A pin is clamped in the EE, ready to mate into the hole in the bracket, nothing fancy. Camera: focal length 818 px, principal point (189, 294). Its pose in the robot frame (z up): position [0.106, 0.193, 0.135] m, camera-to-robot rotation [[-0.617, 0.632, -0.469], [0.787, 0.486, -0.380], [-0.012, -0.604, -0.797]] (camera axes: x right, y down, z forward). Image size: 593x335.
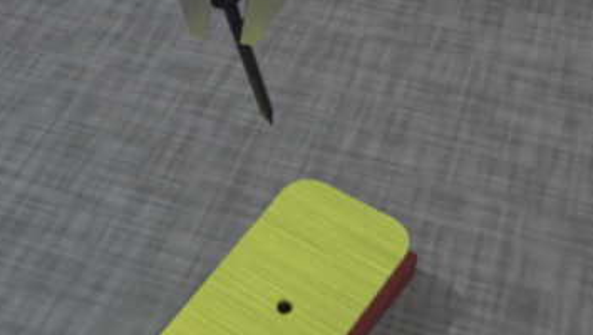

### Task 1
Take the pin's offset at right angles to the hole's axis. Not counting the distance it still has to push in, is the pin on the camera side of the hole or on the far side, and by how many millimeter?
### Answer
On the far side, 3.3 mm.
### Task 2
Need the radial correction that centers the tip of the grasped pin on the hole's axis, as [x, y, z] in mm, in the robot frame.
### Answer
[1.7, 3.3, -0.3]
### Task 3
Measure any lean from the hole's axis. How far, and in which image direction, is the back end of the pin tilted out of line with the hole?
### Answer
12° to the left
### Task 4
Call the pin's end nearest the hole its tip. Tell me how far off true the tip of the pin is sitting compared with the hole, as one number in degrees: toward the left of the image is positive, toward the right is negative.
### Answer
-12°
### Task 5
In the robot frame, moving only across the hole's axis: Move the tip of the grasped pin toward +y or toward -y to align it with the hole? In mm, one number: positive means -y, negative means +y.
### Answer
-3.3
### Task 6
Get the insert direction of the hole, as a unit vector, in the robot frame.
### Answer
[-0.15, 0.00, -0.99]
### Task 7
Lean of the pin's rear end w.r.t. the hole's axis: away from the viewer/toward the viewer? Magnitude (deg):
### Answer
1 degree away
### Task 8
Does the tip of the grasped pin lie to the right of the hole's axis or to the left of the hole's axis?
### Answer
left
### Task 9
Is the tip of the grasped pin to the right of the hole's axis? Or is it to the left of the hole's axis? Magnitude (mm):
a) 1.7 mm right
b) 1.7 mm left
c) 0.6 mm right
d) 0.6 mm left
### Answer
b
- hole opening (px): (284, 306)
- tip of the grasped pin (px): (271, 124)
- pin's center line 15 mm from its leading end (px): (251, 66)
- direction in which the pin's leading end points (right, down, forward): [0.31, 0.49, 0.81]
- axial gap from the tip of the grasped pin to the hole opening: 62.8 mm
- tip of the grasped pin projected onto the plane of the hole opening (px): (277, 294)
